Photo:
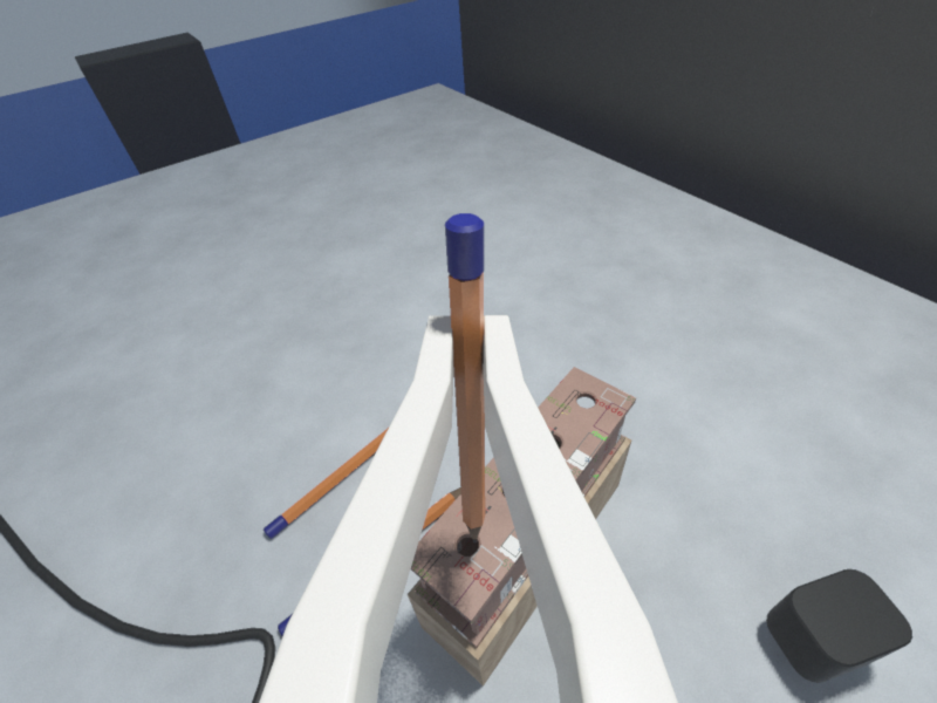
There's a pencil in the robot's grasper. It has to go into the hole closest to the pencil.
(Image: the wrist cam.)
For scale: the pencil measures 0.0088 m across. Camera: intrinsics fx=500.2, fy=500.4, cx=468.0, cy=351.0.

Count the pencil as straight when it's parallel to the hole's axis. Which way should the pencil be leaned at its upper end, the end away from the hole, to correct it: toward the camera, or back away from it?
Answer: Toward the camera

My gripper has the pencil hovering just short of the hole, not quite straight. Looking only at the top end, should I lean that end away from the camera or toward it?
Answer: Toward the camera.

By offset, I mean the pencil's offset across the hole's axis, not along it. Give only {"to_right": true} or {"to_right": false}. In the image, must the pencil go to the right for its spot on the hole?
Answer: {"to_right": false}

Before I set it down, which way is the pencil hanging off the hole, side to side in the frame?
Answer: Right

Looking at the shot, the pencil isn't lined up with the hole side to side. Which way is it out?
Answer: Right

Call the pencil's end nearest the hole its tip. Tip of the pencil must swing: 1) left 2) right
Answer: 2

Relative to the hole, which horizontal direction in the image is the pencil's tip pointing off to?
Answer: Left

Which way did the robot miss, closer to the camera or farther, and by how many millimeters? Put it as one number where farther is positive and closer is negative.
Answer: -5 mm

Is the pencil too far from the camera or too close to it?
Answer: Too close to the camera, by 5 mm.
